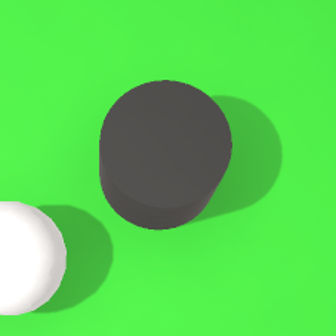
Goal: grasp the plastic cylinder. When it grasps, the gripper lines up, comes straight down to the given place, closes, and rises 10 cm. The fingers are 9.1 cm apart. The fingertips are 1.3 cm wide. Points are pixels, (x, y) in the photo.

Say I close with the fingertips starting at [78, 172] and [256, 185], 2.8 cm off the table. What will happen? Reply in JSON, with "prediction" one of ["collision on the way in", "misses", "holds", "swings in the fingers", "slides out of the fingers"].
{"prediction": "holds"}
